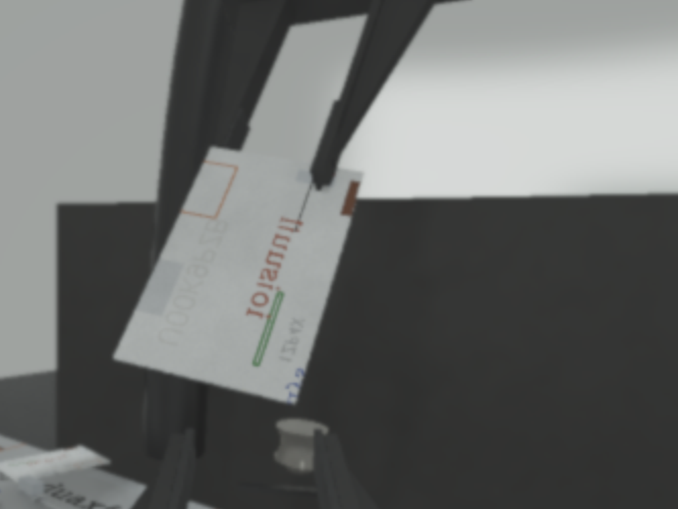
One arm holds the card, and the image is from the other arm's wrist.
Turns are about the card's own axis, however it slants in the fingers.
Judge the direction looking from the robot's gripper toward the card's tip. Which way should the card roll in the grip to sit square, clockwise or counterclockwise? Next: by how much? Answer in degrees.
Clockwise, 15°
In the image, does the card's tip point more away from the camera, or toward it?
Toward
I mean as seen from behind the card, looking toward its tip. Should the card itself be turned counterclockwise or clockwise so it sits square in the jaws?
Clockwise
